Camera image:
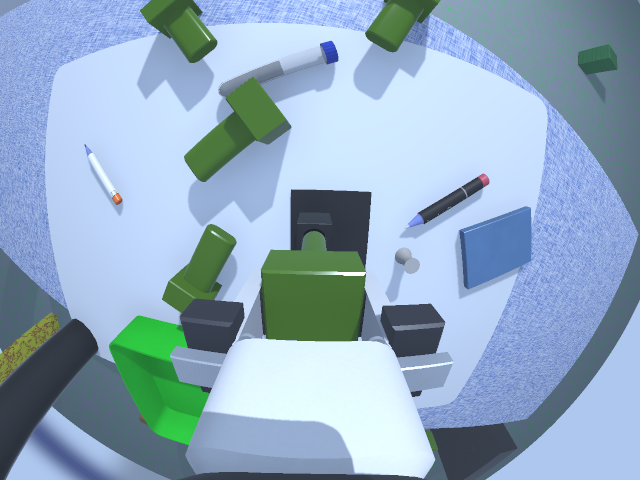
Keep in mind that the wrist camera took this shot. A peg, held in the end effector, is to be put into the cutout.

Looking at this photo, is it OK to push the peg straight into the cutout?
Yes. It's lined up and straight, so guide it straight in.

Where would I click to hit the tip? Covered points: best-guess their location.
[313, 250]

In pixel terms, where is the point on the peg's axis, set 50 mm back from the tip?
[313, 282]

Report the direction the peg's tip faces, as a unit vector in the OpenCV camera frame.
[-0.01, -0.29, 0.96]

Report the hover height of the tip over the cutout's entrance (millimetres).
2.4 mm

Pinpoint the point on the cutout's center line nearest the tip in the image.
[313, 250]

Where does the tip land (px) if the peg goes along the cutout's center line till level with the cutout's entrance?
[313, 249]

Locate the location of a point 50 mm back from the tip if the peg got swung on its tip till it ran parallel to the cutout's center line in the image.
[313, 282]
